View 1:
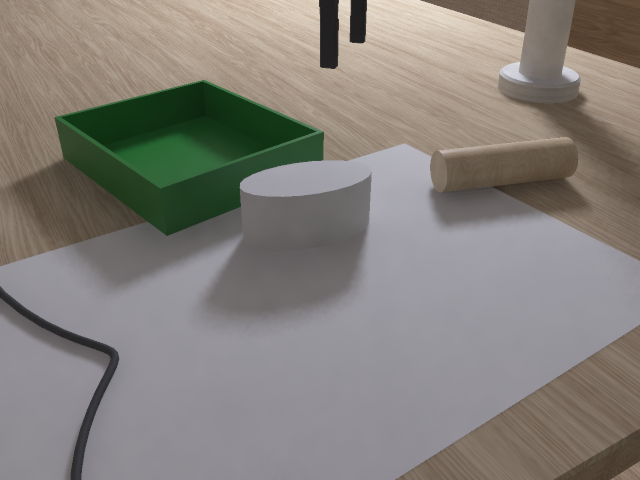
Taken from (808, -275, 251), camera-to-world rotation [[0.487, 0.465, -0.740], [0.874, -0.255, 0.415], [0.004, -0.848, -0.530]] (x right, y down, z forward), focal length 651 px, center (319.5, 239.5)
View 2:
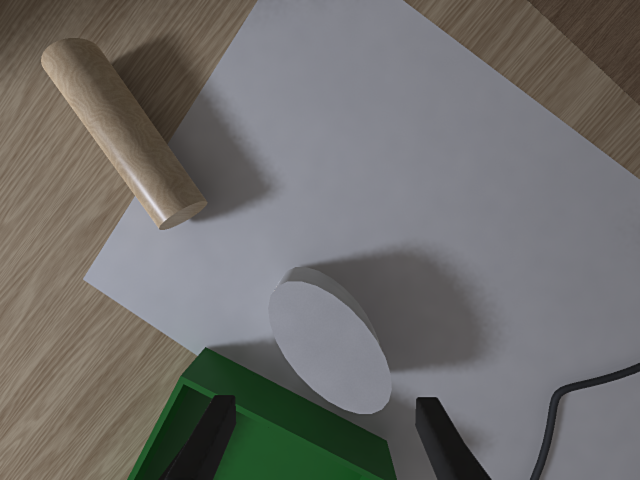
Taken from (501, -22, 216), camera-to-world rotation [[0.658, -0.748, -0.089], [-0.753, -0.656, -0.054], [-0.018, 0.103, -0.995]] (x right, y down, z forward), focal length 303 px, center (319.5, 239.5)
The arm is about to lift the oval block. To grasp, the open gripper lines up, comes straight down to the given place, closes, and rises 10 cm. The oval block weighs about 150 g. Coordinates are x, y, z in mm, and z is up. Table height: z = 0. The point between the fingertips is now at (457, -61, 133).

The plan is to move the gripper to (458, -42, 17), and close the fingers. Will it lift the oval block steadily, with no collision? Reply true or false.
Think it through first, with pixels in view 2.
Open fingertips: (267, 276) and (344, 276)
Their height above the table: 17 mm
Way in: clear.
The fingers overlap it by 27 mm from their tips.
They only catch its edge, so the first finger pushes it aside.
Answer: false

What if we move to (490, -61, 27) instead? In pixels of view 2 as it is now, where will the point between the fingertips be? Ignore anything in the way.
(360, 261)

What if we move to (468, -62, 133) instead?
(354, 383)

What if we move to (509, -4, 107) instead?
(300, 155)

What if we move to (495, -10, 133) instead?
(274, 194)

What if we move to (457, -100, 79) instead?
(386, 385)

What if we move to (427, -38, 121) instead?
(217, 404)

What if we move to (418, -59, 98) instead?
(261, 415)
